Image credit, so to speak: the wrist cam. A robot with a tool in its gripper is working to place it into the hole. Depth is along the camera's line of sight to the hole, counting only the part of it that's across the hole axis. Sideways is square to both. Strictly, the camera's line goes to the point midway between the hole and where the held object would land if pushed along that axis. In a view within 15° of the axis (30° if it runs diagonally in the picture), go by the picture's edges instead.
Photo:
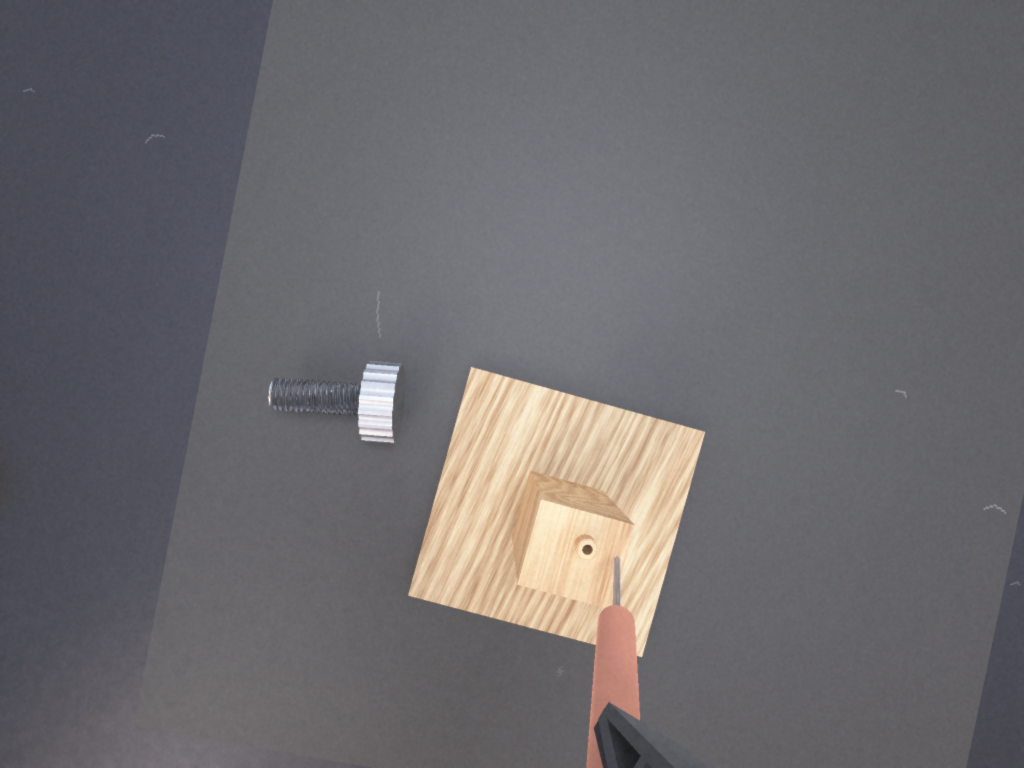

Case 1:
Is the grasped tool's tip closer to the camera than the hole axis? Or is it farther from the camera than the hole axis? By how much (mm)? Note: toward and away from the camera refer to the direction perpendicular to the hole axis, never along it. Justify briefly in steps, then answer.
Leading end at (617, 556), hole at (587, 549)
Gap along the axis ≈ 0.2 mm
Pushed straight in, it lands at (617, 556)
Its miss has a component of 20.9 px farther from the camera
Scale that way ≈ 3.52 px/mm
Offset = 20.9 / 3.52 = 5.9 mm
So: farther, 5.9 mm

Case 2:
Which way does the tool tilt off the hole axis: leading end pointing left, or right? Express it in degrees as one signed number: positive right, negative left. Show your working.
Leading end at (617, 556)
50 mm back along its center line: (616, 642)
If it were straight, that would be at (666, 629)
The difference has a component of 50.1 px left
At about 4.96 px/mm, that's 50.1 / 4.96 = 10.1 mm
Its back end leans asin(10.1 / 50) = 12° that way, so its leading end points right
So: +12

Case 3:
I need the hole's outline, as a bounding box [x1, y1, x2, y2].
[582, 544, 592, 555]

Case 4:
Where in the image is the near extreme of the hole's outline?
(584, 545)

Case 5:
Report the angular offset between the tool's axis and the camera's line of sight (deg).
20 degrees

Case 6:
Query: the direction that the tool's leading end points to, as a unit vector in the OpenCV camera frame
[0.17, -0.08, 0.98]
